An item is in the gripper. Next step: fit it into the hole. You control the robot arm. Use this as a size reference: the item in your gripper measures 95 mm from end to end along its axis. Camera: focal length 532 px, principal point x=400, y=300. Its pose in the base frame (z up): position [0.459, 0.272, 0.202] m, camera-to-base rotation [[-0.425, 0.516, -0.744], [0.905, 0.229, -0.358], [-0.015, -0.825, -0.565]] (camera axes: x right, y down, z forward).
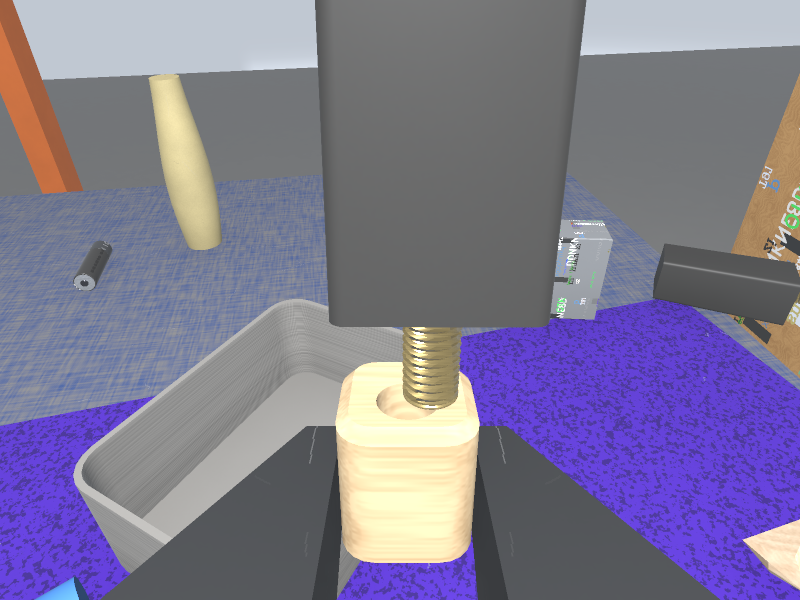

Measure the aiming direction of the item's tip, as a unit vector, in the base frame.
[0.17, 0.06, -0.98]
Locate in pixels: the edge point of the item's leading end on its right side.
x=457, y=395
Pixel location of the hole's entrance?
x=407, y=400
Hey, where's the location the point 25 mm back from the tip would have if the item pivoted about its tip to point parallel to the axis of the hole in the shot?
x=434, y=259
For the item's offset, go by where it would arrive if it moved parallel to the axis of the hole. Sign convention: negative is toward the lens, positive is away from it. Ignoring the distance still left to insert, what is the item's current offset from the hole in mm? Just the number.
1
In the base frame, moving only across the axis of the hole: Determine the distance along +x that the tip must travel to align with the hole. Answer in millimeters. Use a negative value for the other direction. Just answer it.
2
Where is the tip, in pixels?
x=430, y=394
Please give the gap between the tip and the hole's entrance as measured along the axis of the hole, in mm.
1
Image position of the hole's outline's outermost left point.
x=376, y=399
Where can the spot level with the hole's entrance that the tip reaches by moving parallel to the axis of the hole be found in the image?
x=430, y=398
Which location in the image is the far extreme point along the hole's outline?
x=408, y=383
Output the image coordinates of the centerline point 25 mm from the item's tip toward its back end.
x=434, y=259
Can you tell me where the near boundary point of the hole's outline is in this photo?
x=406, y=419
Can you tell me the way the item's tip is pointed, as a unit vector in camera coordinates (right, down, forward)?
[0.00, 0.91, 0.41]
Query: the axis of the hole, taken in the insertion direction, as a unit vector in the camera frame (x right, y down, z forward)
[0.00, 0.91, 0.41]
